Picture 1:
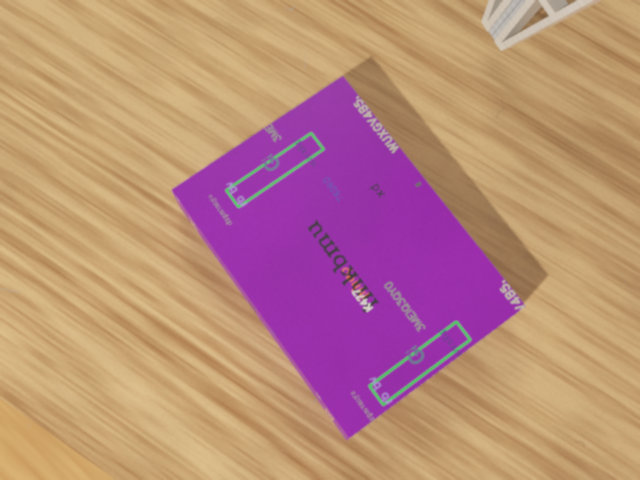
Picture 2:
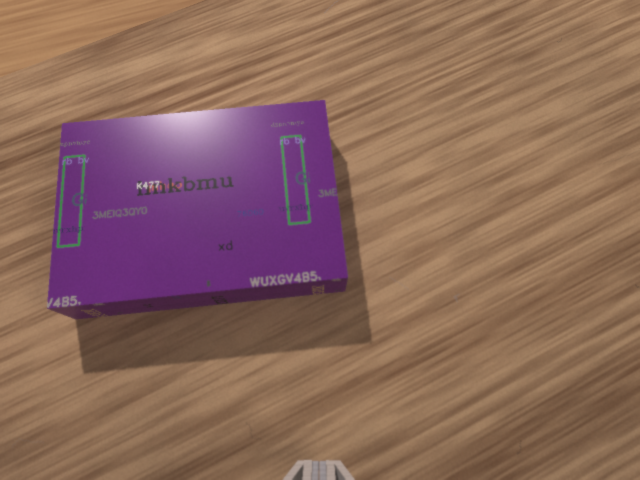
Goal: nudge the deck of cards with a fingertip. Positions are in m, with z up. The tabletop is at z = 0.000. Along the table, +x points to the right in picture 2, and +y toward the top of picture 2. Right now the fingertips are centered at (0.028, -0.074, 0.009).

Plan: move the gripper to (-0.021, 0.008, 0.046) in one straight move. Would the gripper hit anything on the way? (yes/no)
no
